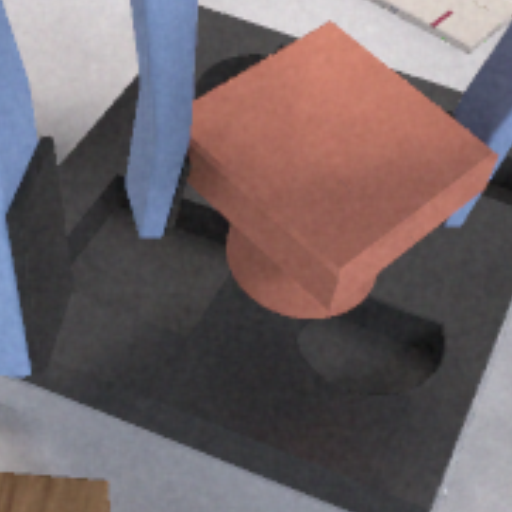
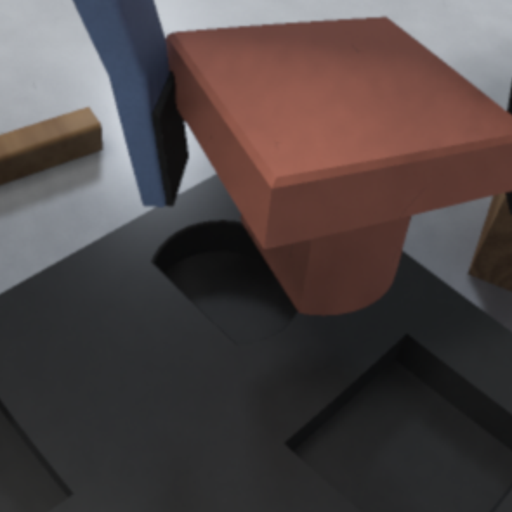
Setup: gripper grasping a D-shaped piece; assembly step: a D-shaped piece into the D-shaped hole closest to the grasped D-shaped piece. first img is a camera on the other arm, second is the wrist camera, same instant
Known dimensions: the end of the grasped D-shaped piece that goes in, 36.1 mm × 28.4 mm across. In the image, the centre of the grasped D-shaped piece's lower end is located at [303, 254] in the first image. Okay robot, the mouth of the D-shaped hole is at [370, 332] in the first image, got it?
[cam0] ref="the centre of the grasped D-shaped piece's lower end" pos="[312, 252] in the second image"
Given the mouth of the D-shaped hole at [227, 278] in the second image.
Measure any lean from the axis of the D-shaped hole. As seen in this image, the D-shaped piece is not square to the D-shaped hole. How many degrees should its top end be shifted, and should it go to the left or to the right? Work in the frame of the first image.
5 degrees, to the left
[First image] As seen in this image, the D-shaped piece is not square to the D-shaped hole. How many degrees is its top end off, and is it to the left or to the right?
5 degrees, to the right
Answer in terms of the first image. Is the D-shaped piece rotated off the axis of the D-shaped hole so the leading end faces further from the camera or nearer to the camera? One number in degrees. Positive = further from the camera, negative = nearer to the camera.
6
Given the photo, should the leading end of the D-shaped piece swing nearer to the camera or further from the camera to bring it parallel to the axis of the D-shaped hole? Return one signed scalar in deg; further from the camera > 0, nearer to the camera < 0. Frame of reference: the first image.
-6
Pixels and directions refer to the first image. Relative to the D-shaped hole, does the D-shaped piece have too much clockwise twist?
Yes.
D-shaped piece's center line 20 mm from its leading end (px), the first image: [317, 200]
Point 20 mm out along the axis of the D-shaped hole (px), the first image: [381, 278]
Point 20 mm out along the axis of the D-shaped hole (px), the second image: [234, 223]
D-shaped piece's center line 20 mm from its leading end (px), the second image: [326, 176]
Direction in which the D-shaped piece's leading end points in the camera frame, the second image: [-0.16, 0.84, 0.52]
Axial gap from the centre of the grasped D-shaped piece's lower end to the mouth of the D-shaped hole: 23.6 mm
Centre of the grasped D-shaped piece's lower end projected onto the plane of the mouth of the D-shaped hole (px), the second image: [296, 316]
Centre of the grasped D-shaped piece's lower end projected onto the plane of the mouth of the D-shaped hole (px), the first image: [294, 319]
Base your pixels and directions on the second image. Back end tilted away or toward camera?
away
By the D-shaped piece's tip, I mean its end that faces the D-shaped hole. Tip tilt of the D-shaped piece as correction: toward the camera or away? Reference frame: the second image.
As correction, the tip should be tilted 8° away from the camera.
